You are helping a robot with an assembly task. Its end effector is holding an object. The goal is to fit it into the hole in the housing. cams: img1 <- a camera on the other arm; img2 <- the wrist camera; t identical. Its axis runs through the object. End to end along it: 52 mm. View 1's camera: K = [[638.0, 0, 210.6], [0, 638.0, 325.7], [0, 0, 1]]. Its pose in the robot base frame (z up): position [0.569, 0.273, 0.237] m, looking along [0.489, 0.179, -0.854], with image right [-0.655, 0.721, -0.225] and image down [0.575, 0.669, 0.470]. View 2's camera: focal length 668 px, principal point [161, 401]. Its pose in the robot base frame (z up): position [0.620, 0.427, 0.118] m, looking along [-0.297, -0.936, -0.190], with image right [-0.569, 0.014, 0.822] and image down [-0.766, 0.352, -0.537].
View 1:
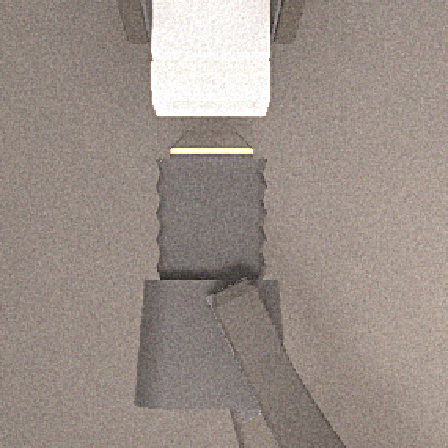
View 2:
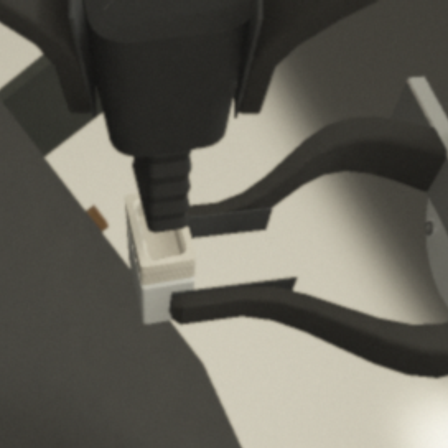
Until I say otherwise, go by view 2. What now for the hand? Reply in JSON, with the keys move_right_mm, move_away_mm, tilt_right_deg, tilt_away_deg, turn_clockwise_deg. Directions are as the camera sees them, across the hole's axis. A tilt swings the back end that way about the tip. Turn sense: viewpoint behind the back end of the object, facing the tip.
{"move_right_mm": 0.0, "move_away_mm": 0.1, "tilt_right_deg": 0, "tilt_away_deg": 0, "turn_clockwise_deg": 0}

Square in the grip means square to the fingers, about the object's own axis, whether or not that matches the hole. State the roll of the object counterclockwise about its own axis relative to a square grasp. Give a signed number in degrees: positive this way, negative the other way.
11.9
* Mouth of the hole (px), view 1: [211, 107]
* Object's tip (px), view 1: [211, 133]
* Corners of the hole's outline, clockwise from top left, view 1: [165, 101], [256, 101], [253, 113], [168, 113]
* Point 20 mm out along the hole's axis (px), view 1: [211, 210]
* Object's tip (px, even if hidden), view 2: [159, 211]
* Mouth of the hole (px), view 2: [159, 225]
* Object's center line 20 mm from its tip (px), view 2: [159, 141]
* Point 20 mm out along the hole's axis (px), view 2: [159, 159]
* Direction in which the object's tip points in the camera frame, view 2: [0.00, 0.45, 0.89]
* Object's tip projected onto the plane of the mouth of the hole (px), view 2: [159, 226]
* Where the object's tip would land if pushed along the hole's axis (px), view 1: [211, 107]

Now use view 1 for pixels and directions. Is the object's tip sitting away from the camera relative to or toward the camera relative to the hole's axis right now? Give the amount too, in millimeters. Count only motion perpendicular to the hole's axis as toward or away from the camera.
0.0 mm
